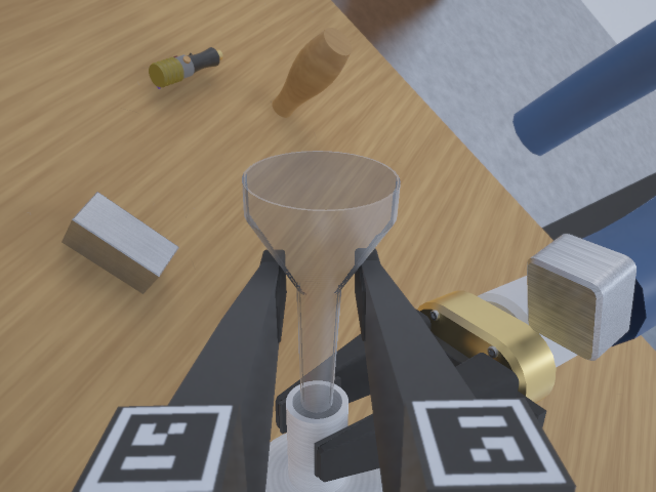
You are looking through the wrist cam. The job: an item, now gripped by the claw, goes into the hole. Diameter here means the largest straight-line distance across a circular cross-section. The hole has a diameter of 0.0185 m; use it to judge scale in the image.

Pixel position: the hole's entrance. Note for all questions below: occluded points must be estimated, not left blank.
[317, 401]

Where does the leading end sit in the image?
[316, 400]

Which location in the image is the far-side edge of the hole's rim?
[317, 384]

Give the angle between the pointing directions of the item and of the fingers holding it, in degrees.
82

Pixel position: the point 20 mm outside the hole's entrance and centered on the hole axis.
[317, 356]

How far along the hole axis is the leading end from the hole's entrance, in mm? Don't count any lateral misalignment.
3 mm

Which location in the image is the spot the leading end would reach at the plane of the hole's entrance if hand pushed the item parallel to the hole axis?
[316, 406]

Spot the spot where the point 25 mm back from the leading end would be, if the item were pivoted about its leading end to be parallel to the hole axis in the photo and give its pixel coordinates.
[316, 343]

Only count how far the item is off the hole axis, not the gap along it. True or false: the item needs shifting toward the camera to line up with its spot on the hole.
False

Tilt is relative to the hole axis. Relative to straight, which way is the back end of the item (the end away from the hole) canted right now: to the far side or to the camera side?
Camera side

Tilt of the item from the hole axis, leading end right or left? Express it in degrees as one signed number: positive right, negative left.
-1
